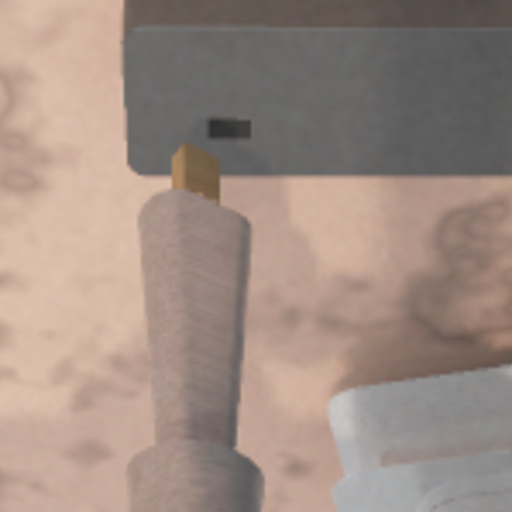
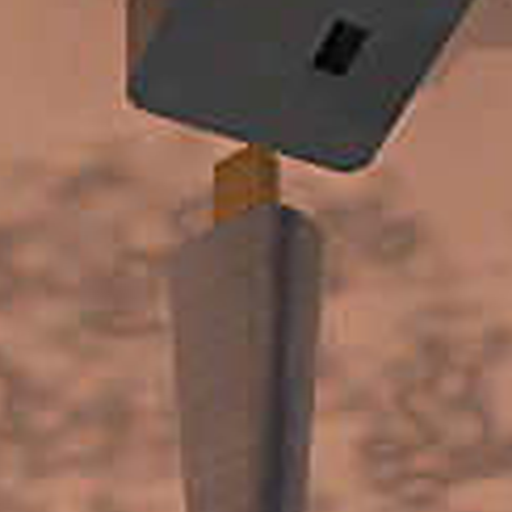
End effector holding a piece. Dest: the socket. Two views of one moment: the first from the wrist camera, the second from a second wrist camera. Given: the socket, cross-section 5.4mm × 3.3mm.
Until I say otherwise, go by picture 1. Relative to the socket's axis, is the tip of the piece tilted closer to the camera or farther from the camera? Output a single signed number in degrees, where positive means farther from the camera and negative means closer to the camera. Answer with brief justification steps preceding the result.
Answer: If it were straight, the piece would be seen about 43° from end-on
It's seen about 41° from end-on
Its tail end leans 43 - 41 = 2° closer to the camera, so its tip points farther from the camera
So: 2

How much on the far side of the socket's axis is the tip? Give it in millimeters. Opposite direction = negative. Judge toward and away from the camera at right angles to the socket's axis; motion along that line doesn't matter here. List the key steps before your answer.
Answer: Picture 1: tip at x=195, y=156, socket at x=229, y=129
Picture 2: tip at x=246, y=160, socket at x=339, y=48
Let g be the gap along the axis, d the offset away from picture 1's camera, and s the offset to the right in picture 1
s ≈ -4.1 mm
In picture 1 it looks 3.0 mm out along the axis: 0.67 g + 0.74 d + 0.01 s = 3.0
In picture 2 it looks -8.5 mm across the axis (right is positive): 0.87 d + 0.49 s = -8.5
Solving: g = 12.8 mm, d = -7.5 mm
So: -7.5

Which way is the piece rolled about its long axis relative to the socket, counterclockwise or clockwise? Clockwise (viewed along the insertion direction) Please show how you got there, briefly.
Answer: Across its tip, its midline runs from x=178, y=148 to x=213, y=164
Matched to the socket, that would run from x=175, y=156 to x=216, y=156
So it's rolled about 31° clockwise
So: clockwise

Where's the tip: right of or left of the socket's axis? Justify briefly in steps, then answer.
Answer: Tip at x=195, y=156, socket at x=229, y=129
Gap along the axis ≈ 12.8 mm
Pushed straight in, it lands at x=196, y=82
Its miss has a component of 33.0 px left
Scale that way ≈ 8.1 px/mm
Offset = 33.0 / 8.1 = 4.1 mm
So: left
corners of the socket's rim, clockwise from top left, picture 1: x=207, y=119, x=251, y=119, x=250, y=139, x=207, y=139
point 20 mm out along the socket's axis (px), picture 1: x=231, y=246
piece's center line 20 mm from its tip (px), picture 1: x=195, y=281
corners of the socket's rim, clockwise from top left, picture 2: x=336, y=18, x=371, y=30, x=343, y=77, x=309, y=66
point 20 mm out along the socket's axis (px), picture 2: x=355, y=212
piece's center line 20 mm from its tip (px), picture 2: x=245, y=336
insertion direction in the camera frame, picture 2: [-0.03, -0.82, 0.58]
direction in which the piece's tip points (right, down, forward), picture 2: [0.00, -0.81, 0.59]
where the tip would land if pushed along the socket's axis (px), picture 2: x=241, y=58
